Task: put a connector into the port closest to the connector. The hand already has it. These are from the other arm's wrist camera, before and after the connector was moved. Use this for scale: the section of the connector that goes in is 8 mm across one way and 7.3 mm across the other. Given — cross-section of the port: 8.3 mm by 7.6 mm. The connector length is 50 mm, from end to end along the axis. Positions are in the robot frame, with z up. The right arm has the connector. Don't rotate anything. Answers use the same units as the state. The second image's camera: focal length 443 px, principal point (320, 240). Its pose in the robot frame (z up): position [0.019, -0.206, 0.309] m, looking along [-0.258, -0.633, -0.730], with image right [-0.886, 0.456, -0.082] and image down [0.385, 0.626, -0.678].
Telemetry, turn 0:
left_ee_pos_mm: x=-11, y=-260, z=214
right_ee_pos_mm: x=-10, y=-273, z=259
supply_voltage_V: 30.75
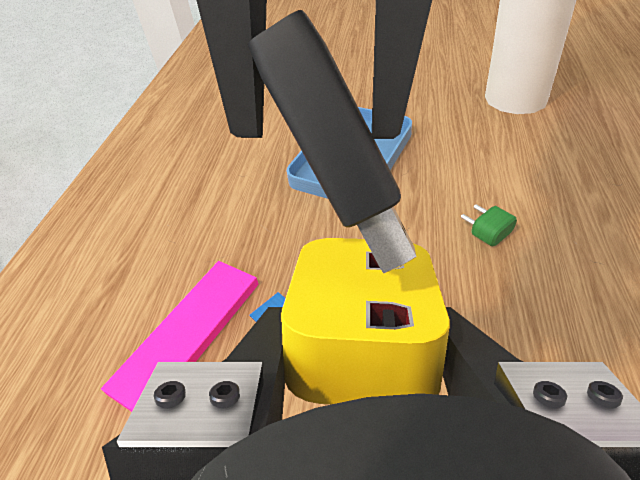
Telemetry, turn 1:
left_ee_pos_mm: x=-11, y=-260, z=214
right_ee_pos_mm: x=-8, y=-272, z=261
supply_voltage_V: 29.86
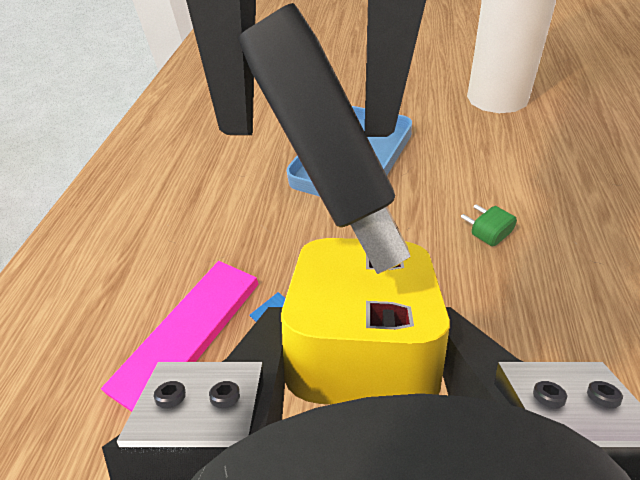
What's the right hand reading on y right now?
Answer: -272 mm
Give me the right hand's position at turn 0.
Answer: x=-10, y=-273, z=259
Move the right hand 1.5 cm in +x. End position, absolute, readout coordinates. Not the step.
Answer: x=7, y=-272, z=261
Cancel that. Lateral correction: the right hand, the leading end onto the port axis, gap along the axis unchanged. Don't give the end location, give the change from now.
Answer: x=3, y=5, z=3
